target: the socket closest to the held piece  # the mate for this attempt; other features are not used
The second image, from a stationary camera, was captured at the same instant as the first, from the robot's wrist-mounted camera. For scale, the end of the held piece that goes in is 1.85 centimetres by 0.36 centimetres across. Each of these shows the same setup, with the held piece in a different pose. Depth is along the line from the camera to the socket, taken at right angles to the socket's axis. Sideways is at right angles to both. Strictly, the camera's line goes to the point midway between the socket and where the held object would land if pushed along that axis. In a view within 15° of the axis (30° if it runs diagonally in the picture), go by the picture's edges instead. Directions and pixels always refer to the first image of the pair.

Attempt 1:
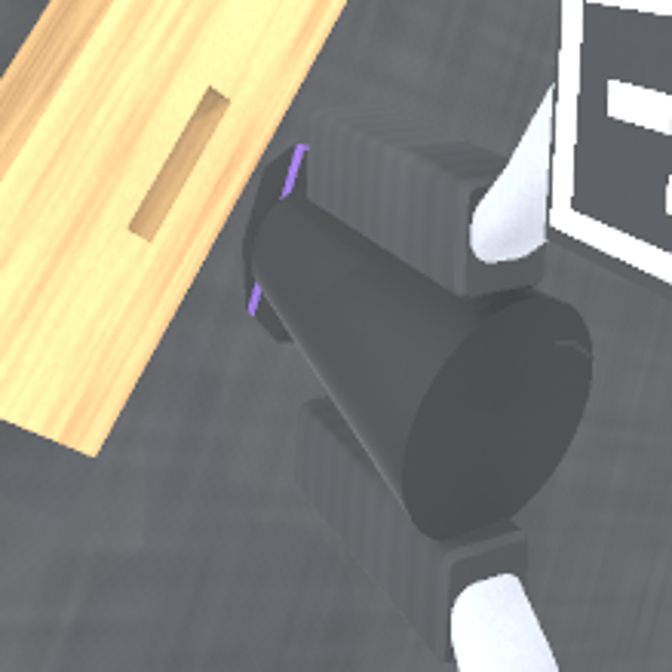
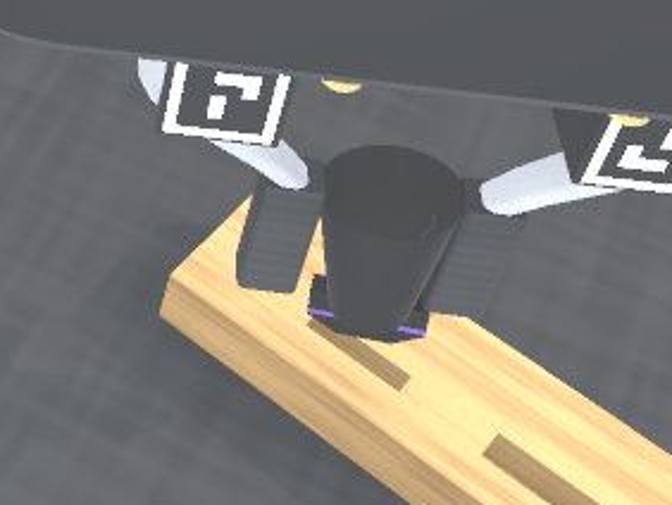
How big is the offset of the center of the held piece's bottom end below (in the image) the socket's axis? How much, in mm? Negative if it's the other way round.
0
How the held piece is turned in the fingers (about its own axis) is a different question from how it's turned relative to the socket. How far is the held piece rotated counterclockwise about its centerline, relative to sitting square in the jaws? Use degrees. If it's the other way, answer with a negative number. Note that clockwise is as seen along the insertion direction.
-11
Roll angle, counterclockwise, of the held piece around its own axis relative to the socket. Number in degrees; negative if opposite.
24

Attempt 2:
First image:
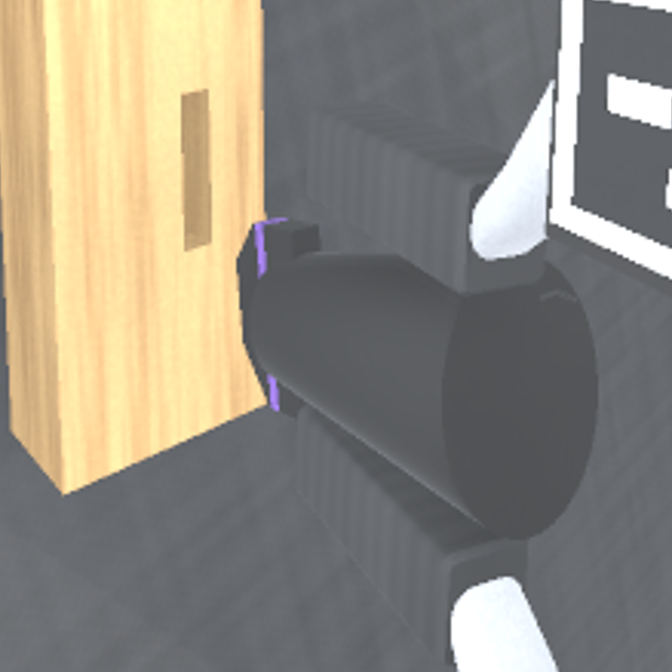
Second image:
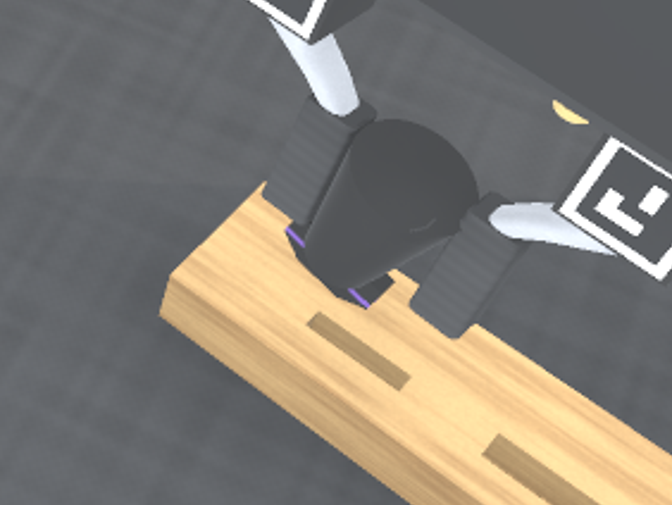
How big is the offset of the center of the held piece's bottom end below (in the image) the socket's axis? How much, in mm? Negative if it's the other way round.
10
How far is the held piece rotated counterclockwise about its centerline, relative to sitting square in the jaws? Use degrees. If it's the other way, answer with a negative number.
0
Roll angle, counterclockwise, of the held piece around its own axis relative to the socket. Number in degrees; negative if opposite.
-3

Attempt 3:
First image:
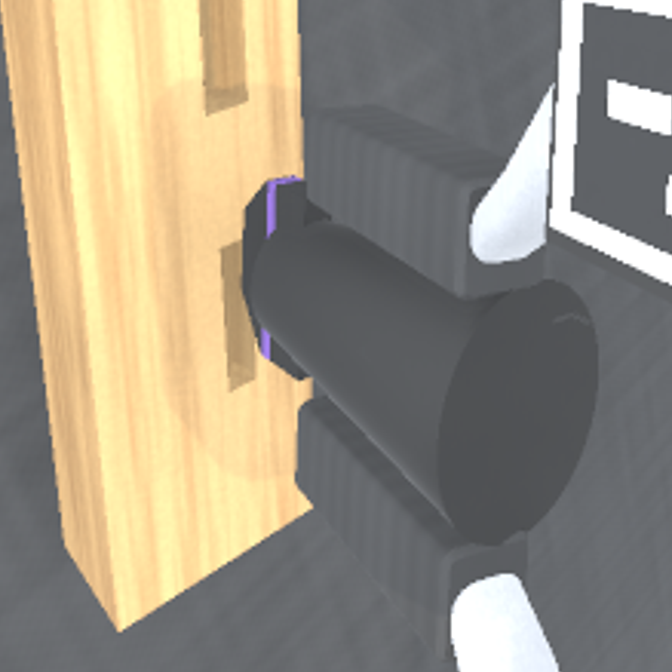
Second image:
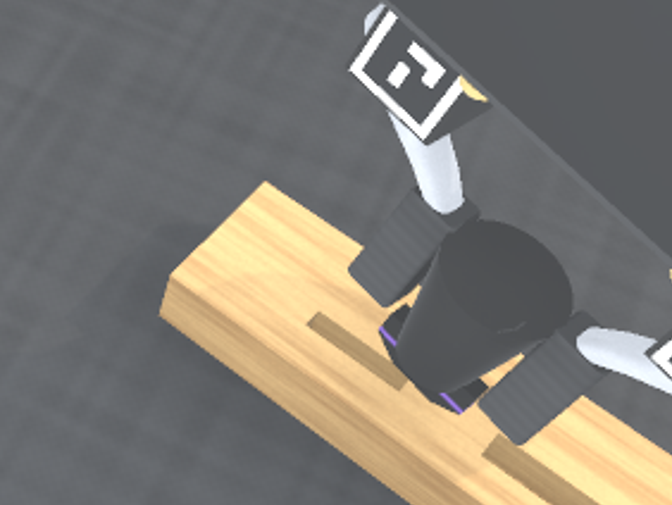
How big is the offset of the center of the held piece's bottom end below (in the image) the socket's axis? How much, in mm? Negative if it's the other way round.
-6
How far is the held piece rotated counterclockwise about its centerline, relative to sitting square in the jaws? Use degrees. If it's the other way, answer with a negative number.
0
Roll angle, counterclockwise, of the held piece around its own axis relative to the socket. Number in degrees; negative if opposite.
-10
